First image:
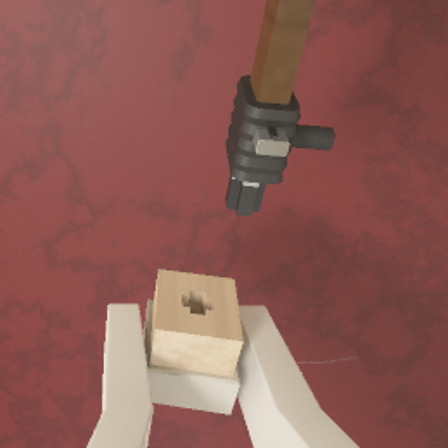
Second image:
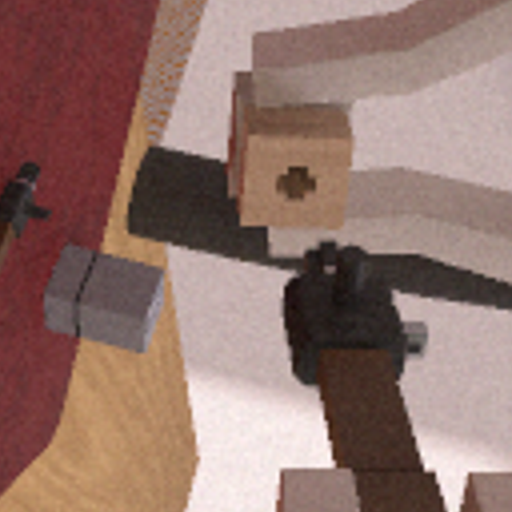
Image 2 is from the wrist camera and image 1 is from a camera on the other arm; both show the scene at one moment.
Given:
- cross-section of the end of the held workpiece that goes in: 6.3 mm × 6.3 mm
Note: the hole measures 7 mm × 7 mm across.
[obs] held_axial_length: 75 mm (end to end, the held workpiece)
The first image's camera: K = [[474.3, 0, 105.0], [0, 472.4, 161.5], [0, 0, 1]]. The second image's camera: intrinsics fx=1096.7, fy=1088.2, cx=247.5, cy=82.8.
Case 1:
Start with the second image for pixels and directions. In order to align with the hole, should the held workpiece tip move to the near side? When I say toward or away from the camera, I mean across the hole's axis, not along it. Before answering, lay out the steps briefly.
The second image: tip at [324, 255], hole at [296, 183]
The first image: tip at [241, 206], hole at [197, 302]
Let g be the gap along the axis, d the offset away from the second image's camera, and s the offset to the right in the second image
s ≈ 2.2 mm
In the second image it looks 11.5 mm out along the axis: 0.52 g + 0.86 d - 0.01 s = 11.5
In the first image it looks 19.9 mm out along the axis: 0.7 g - 0.31 d - 0.64 s = 19.9
Solving: g = 28.7 mm, d = -4.0 mm
Final answer: no

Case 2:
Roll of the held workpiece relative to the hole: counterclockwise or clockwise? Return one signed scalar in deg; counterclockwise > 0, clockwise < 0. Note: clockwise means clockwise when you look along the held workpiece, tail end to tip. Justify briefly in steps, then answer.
Across its tip, its midline runs from [304, 255] to [345, 256]
Matched to the hole, that would run from [304, 255] to [345, 256]
So it's rolled about 0°
Final answer: 0

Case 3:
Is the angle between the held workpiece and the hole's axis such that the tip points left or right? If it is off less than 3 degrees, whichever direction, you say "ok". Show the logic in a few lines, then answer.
Tip at [324, 255]
30 mm back along its center line: [359, 393]
If it were straight, that would be at [352, 390]
The difference has a component of 6.6 px right
At about 7.89 px/mm, that's 6.6 / 7.89 = 0.8 mm
Its tail end leans asin(0.8 / 30) = 2° that way, so its tip points left
Final answer: ok
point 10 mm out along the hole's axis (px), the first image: [204, 270]
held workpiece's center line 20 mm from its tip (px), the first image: [263, 114]
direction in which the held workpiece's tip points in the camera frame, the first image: [-0.03, 0.84, 0.54]
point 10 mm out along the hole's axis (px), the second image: [302, 213]
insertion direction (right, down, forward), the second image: [-0.05, -0.43, 0.90]
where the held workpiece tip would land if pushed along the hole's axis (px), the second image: [305, 163]
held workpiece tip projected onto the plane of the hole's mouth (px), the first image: [216, 308]
